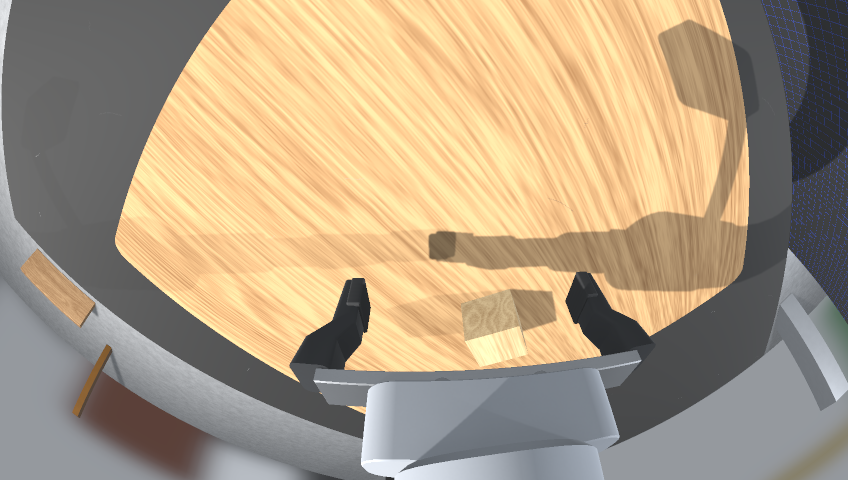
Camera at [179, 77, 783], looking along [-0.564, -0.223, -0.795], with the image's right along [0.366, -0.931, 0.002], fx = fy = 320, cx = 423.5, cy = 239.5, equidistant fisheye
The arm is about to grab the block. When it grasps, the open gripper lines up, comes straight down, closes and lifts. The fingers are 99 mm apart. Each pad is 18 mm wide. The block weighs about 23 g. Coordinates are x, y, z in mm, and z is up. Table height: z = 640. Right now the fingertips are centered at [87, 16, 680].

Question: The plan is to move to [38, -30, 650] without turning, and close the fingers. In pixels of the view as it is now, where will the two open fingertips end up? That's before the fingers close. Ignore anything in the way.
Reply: [421, 323] and [560, 316]

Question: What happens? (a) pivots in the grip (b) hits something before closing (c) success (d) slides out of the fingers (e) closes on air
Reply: c
